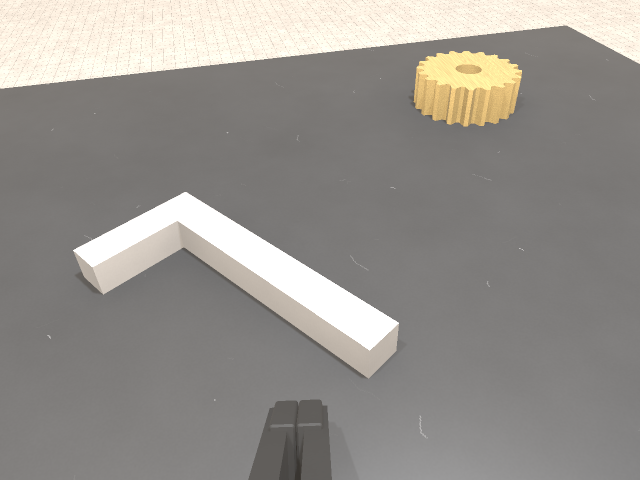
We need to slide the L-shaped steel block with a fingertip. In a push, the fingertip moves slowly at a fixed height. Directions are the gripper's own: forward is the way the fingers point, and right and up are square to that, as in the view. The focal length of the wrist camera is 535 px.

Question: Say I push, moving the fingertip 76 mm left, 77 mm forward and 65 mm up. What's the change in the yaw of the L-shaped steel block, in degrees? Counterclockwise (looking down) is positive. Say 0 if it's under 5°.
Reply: -14

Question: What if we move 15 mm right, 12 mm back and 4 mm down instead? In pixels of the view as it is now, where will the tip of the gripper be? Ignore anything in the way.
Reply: (358, 463)

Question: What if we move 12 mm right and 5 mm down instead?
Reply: (342, 448)
